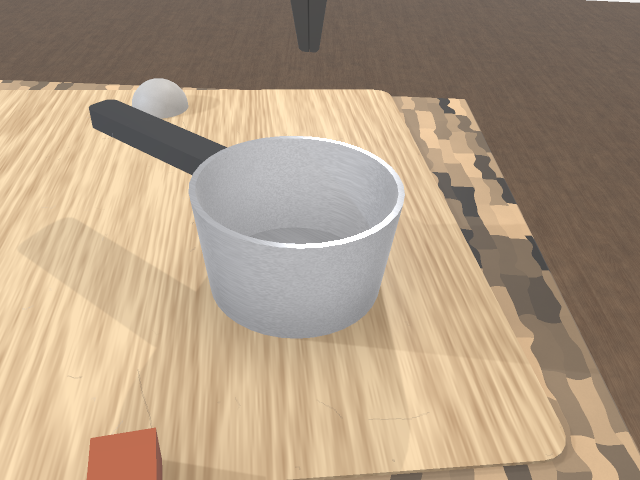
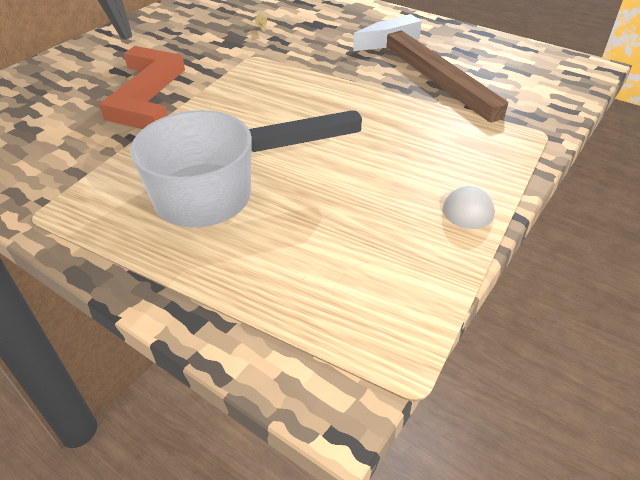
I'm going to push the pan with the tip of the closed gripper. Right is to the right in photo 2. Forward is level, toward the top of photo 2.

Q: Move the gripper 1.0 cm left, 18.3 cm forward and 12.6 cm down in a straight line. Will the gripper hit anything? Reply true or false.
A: false
